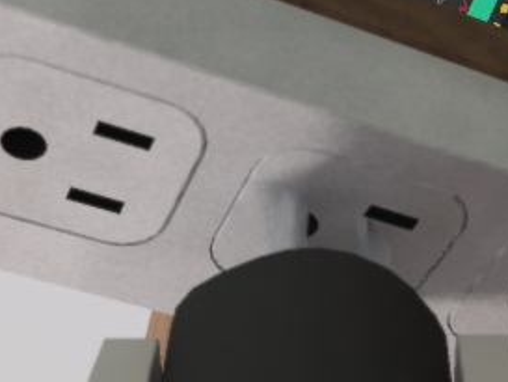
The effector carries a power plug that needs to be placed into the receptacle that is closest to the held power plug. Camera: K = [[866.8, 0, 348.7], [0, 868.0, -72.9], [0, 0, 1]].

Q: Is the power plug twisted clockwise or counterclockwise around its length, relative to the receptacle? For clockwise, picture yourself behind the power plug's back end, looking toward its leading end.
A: clockwise
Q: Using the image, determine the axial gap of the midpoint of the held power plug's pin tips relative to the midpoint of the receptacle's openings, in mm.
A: 0.1 mm
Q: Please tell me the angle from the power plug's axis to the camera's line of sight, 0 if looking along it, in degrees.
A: 50.2 degrees
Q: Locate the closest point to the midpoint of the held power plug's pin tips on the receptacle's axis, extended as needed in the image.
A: [337, 237]
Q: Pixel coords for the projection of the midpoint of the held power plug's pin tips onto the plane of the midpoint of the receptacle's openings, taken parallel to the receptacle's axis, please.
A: [313, 223]
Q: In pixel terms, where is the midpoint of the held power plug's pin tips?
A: [313, 224]
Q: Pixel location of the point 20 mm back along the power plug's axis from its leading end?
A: [309, 366]
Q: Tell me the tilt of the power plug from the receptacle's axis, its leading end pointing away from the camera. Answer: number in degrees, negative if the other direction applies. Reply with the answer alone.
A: 0.0
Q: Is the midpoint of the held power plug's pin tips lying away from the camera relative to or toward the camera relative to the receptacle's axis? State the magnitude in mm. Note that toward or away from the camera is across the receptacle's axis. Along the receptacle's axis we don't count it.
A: toward, 2.6 mm
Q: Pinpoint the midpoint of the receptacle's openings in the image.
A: [337, 236]
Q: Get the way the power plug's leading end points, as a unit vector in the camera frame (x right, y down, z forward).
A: [-0.01, -0.52, 0.85]
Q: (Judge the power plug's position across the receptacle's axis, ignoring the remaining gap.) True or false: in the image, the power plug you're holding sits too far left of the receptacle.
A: True
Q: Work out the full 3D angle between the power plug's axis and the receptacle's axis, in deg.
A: 0.0 degrees
